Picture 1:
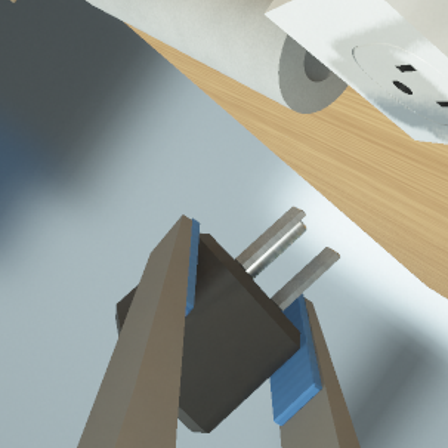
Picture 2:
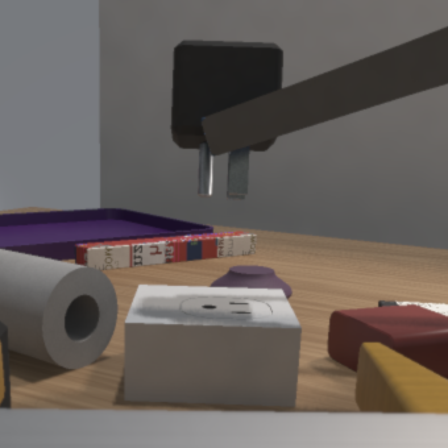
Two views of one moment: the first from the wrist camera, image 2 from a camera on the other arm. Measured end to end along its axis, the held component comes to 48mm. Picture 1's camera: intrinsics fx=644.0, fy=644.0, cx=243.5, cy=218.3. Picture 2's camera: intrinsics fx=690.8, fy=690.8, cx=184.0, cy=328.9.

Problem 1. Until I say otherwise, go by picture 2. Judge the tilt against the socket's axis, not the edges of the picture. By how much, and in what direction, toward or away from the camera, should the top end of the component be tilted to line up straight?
13° toward the camera
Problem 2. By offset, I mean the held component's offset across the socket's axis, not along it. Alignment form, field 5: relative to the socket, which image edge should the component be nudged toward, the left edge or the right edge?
Right edge
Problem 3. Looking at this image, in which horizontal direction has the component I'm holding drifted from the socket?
To the left.
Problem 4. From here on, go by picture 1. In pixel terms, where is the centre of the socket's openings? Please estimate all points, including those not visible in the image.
[414, 87]
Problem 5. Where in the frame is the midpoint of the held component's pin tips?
[309, 226]
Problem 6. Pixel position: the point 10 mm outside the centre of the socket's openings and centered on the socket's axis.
[389, 123]
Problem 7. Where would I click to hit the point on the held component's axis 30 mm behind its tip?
[212, 315]
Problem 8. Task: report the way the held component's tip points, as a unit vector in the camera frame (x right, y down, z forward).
[0.74, -0.67, 0.07]
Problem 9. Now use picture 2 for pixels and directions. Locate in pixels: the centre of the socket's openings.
[225, 307]
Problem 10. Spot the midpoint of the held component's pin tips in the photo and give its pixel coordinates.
[221, 196]
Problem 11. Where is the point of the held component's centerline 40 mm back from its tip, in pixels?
[226, 77]
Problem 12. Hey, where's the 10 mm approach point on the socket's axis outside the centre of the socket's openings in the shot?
[227, 280]
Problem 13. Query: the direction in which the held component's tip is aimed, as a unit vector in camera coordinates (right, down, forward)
[-0.04, 1.00, 0.06]
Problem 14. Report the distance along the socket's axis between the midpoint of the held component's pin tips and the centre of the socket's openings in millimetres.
39 mm
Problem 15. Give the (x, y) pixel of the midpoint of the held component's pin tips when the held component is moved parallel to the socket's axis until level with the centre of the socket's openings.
[217, 307]
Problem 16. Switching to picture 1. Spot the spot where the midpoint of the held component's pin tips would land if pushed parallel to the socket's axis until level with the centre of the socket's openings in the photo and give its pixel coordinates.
[408, 87]
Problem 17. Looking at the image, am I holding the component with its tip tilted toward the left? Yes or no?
No
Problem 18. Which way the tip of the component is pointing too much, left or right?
It points too much to the right.
